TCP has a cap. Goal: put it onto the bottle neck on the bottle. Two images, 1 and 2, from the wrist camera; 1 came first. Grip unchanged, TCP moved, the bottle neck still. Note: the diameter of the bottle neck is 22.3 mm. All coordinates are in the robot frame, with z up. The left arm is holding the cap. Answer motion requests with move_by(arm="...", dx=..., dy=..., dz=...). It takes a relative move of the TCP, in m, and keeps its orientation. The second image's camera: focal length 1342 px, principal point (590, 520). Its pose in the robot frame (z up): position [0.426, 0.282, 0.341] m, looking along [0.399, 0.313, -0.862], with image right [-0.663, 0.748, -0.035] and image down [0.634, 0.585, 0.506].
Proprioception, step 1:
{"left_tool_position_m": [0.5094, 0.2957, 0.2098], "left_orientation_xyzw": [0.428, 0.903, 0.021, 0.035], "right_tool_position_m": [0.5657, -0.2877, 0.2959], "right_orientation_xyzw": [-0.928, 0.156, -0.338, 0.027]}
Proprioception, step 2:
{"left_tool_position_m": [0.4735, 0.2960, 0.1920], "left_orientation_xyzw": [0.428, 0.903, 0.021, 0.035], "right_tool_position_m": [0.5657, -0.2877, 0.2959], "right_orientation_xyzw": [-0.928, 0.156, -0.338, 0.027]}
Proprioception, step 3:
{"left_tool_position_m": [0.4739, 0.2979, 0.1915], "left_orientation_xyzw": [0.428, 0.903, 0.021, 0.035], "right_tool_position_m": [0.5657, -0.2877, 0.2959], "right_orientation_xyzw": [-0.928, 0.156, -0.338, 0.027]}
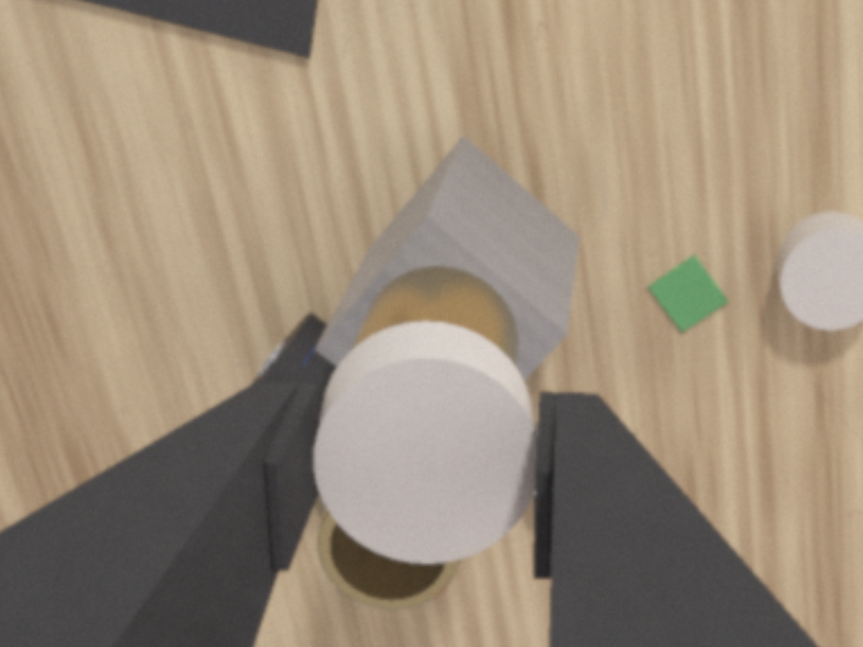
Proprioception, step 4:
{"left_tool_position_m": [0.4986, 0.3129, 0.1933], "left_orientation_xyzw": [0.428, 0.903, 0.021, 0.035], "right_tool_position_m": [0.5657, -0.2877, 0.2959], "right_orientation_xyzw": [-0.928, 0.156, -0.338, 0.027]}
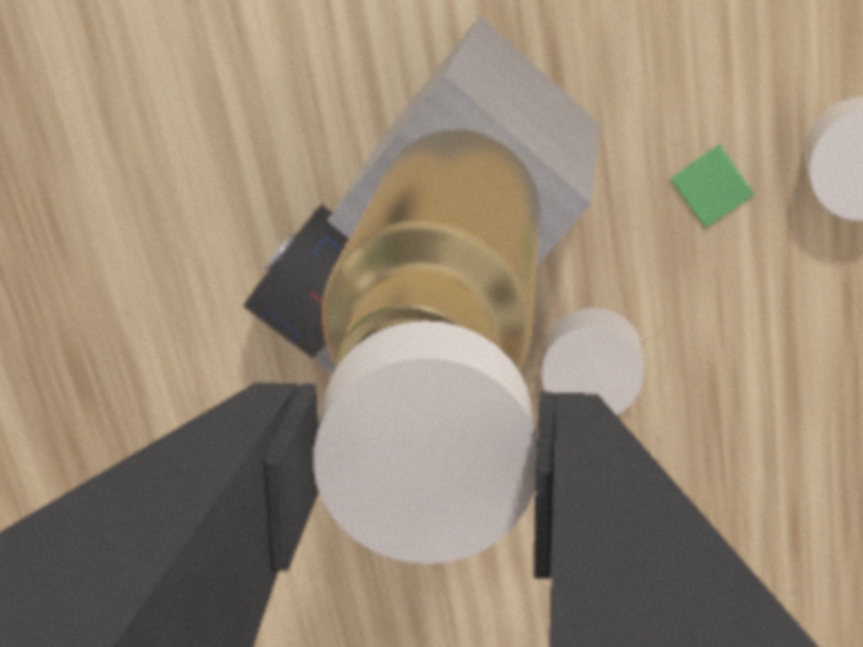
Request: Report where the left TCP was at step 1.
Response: [0.5094, 0.2957, 0.2098]
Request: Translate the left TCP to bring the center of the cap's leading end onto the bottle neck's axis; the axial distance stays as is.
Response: move_by(arm="left", dx=0.0058, dy=-0.0014, dz=0.0004)
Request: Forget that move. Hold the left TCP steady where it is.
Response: move_by(arm="left", dx=0.0000, dy=0.0000, dz=0.0000)
